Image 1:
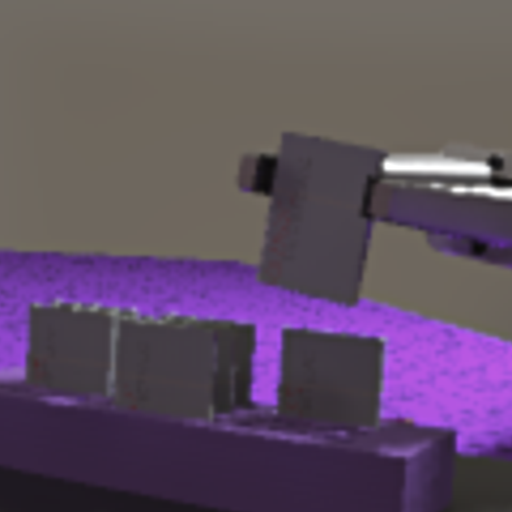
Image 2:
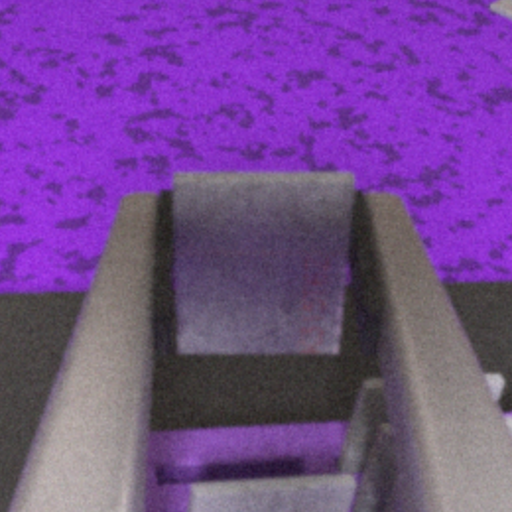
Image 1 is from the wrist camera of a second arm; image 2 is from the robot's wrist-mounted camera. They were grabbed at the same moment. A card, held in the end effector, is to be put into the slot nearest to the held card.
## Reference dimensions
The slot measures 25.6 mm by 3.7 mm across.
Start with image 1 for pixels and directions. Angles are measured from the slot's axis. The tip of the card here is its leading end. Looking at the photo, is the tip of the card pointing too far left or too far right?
It's pointing too far left.
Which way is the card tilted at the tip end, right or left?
Left
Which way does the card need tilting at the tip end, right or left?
Right
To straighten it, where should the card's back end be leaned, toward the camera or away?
It should be leaned away from the camera.
